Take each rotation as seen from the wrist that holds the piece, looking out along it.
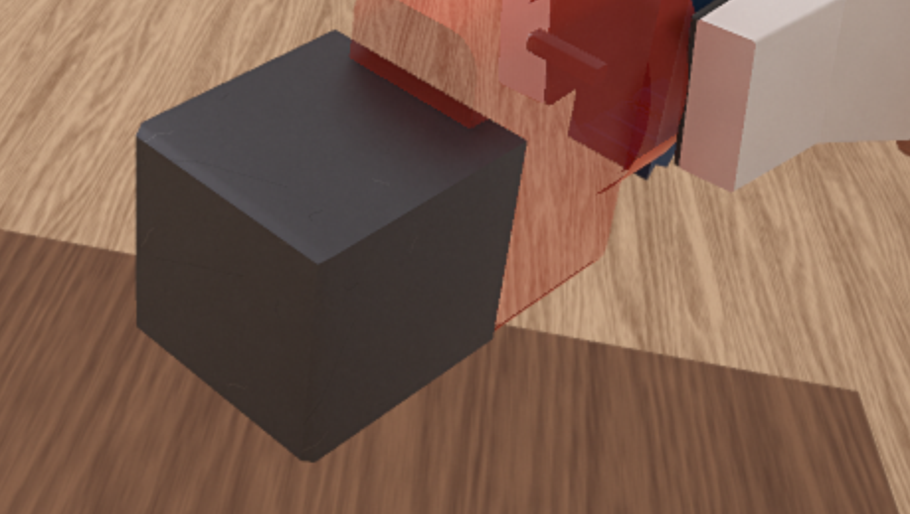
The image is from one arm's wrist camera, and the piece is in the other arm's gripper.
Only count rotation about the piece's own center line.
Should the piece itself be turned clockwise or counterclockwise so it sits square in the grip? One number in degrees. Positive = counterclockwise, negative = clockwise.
-4

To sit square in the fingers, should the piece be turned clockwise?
Yes
